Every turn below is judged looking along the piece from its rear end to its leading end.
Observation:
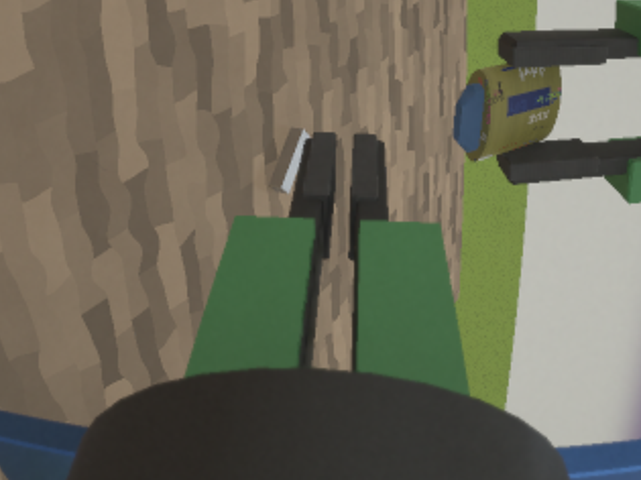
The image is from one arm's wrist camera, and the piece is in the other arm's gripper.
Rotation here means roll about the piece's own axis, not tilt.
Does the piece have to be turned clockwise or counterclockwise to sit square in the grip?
clockwise

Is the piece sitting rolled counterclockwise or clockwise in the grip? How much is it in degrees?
9 deg counterclockwise
